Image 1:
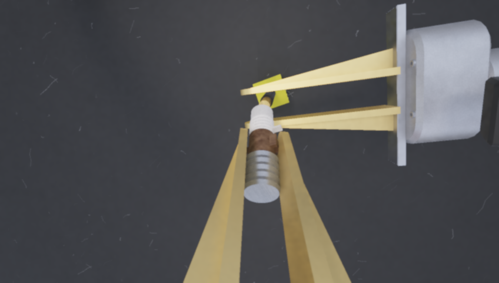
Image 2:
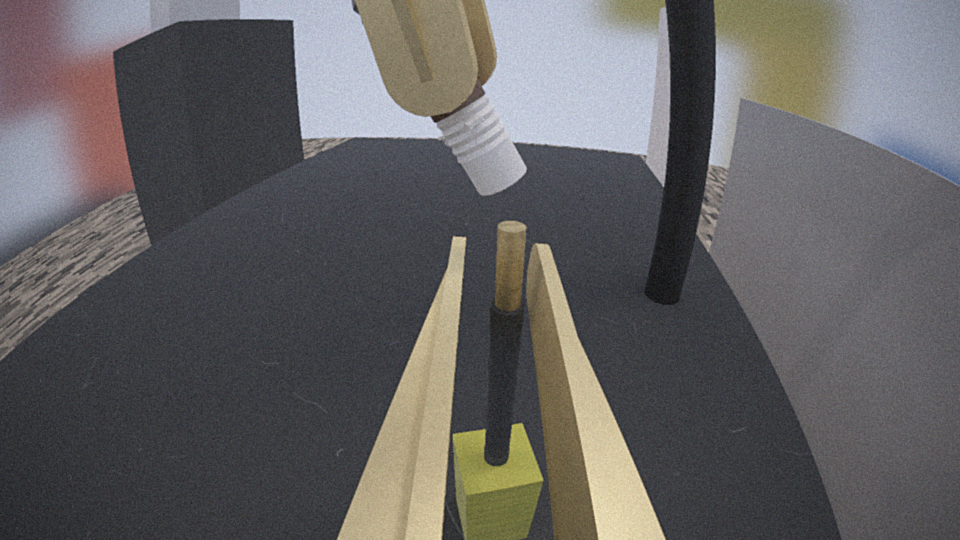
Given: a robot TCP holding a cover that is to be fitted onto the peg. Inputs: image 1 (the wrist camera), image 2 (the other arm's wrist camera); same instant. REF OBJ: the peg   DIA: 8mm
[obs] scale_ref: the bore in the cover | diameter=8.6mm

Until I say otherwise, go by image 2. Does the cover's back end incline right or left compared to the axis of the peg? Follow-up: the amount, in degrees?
left, 30.3°
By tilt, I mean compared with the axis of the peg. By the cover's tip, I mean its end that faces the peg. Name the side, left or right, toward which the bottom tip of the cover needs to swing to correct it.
left
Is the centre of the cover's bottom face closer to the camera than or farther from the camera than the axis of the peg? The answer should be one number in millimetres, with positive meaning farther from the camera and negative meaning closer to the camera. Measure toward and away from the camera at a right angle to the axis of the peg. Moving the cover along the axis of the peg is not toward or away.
0.7
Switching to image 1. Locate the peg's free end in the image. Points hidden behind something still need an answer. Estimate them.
(264, 106)
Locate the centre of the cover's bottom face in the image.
(261, 113)
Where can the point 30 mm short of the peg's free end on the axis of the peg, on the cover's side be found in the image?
(260, 112)
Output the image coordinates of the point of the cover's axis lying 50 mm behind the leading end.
(261, 174)
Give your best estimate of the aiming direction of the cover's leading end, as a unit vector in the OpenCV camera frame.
[0.04, -0.72, 0.69]
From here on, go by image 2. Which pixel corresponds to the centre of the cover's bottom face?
(503, 181)
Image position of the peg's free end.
(512, 226)
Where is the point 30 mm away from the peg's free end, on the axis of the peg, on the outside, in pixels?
(516, 119)
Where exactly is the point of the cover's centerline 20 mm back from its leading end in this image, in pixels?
(465, 117)
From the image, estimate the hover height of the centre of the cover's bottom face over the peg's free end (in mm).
12.9 mm
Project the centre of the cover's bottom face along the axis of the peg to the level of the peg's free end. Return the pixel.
(501, 225)
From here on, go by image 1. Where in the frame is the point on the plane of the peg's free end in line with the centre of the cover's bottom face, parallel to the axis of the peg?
(263, 110)
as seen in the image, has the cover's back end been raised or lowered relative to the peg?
it's been lowered.
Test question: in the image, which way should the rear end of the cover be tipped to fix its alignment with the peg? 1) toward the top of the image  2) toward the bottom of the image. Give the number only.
1
